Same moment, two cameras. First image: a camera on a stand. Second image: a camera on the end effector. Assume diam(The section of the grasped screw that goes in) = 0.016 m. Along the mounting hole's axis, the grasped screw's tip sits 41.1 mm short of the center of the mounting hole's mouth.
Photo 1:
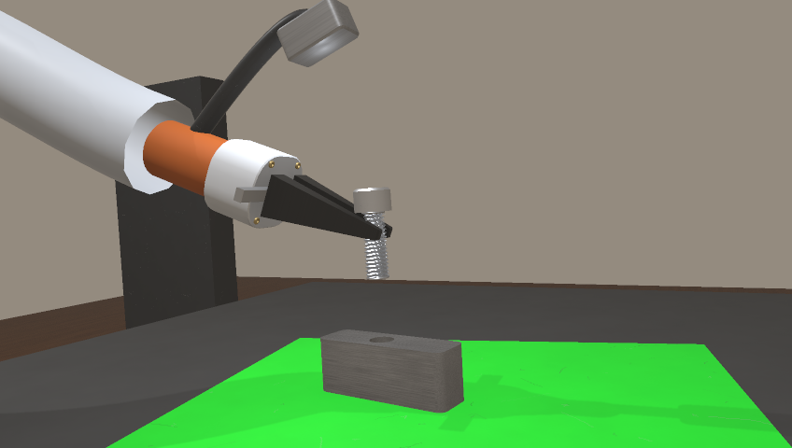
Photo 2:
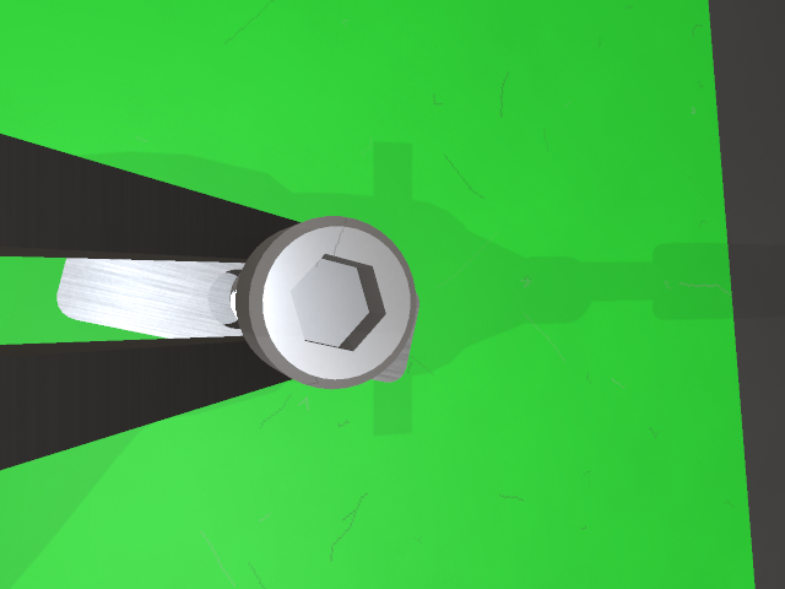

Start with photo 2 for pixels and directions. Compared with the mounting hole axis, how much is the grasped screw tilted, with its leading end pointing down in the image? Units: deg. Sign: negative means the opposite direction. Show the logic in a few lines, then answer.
Leading end at (264, 297)
50 mm back along its center line: (321, 301)
If it were straight, that would be at (326, 298)
The difference has a component of 2.8 px down in the image
At about 6.48 px/mm, that's 2.8 / 6.48 = 0.4 mm
Its tail end leans asin(0.4 / 50) = 0° that way
Final answer: 0
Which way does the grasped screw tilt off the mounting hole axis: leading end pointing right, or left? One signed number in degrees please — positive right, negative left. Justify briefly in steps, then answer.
Leading end at (264, 297)
50 mm back along its center line: (321, 301)
If it were straight, that would be at (326, 298)
The difference has a component of 5.1 px left
At about 6.26 px/mm, that's 5.1 / 6.26 = 0.8 mm
Its tail end leans asin(0.8 / 50) = 1° that way, so its leading end points right
Final answer: 1
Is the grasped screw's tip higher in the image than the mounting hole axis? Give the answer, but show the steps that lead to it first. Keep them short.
Leading end at (264, 297), mounting hole at (238, 299)
Gap along the axis ≈ 41.1 mm
Pushed straight in, it lands at (236, 296)
Its miss has a component of 2.2 px up in the image
Scale that way ≈ 3.59 px/mm
Offset = 2.2 / 3.59 = 0.6 mm
Final answer: Yes
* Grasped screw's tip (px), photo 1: (377, 278)
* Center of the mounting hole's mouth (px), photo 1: (381, 339)
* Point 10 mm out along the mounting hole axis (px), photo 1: (380, 324)
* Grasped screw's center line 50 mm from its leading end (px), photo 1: (372, 203)
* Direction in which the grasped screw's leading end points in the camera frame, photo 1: [0.07, 1.00, 0.05]
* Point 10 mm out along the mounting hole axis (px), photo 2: (244, 299)
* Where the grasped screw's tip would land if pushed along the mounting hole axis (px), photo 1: (381, 339)
